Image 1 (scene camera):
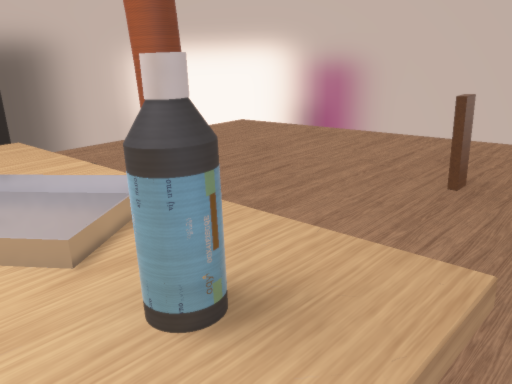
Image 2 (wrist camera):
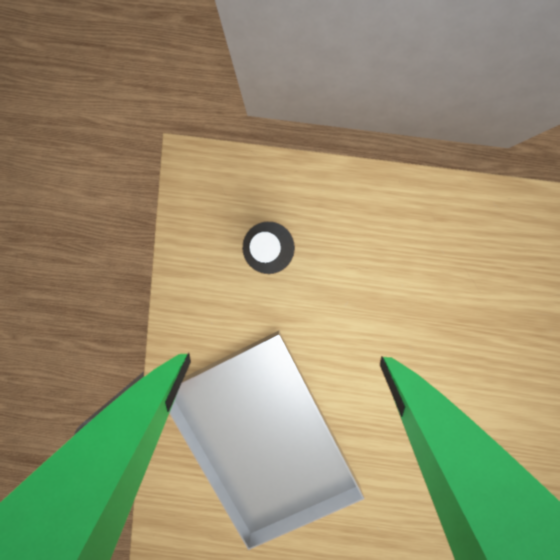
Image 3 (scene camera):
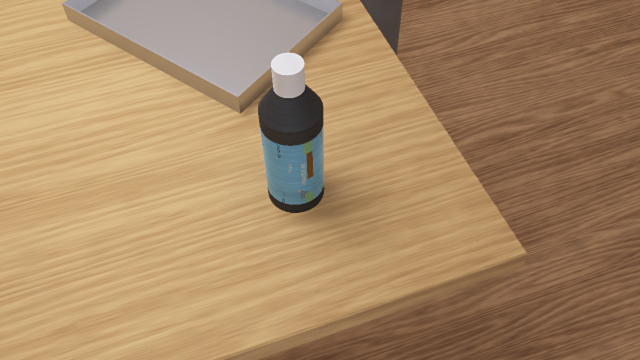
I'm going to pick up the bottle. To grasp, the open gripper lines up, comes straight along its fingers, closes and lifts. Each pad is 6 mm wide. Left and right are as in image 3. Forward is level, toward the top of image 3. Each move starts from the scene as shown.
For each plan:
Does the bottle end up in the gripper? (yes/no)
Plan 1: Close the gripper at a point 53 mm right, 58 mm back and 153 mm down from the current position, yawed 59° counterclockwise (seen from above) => yes
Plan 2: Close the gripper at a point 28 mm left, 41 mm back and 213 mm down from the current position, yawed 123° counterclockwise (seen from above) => no
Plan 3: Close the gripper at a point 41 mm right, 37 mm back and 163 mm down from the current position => yes
